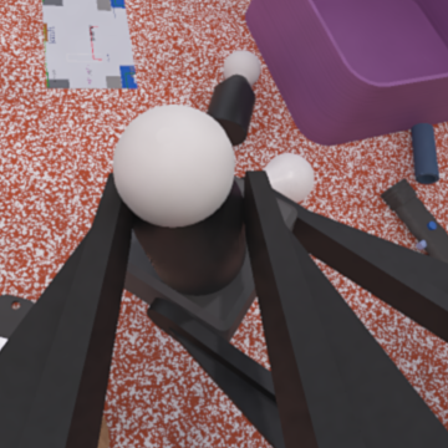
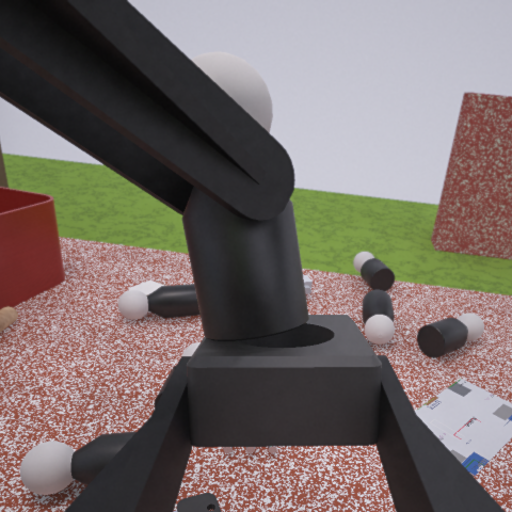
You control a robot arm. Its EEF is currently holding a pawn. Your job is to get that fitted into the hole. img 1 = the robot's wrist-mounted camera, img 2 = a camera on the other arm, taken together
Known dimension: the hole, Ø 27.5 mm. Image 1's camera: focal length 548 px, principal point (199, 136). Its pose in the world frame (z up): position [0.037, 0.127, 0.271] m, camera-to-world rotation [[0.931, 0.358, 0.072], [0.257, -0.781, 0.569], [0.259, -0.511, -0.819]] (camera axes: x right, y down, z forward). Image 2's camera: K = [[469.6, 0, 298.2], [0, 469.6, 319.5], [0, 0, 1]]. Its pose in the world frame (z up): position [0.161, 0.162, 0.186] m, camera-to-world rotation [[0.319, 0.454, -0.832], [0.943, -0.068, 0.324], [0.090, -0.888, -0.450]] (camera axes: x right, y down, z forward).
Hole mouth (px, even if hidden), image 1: (199, 227)
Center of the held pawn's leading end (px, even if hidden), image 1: (198, 247)
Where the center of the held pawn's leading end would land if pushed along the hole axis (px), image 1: (198, 251)
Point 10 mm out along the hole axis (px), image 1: (199, 211)
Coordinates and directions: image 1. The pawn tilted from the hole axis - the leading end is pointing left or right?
Right
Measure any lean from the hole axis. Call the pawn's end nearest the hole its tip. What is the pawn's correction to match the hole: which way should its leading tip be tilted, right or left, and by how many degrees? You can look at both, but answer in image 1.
Left, 6 degrees
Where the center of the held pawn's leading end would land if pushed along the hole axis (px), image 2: (257, 337)
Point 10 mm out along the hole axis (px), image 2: (282, 296)
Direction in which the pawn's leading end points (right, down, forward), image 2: [0.14, 0.97, 0.20]
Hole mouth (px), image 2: (282, 333)
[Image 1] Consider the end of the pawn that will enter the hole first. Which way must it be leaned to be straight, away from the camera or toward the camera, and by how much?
Toward the camera, 7°
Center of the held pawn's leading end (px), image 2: (257, 327)
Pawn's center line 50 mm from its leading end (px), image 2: (222, 121)
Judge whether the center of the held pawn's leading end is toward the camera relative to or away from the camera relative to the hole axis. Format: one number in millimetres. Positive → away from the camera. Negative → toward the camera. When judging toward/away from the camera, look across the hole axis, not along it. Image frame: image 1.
-8
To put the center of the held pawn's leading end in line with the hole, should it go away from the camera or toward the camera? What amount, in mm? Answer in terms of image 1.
Away, 8 mm
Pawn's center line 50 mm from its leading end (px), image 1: (175, 170)
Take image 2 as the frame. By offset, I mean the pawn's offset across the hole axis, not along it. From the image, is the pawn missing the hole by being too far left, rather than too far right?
Yes
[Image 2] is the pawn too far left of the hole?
yes
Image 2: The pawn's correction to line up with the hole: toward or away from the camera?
Away
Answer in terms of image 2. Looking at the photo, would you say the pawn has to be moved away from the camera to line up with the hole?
Yes
